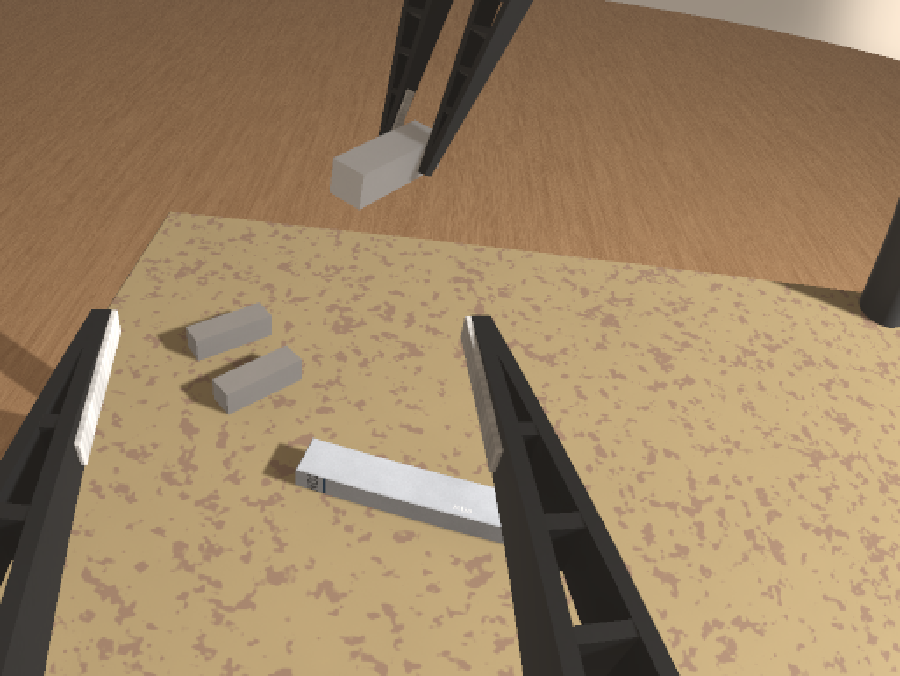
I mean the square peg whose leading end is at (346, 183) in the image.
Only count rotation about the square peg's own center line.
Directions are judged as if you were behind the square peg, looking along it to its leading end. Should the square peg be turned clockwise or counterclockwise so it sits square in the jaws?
clockwise

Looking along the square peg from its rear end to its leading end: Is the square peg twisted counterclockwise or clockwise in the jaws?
counterclockwise

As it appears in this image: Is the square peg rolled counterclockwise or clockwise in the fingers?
clockwise
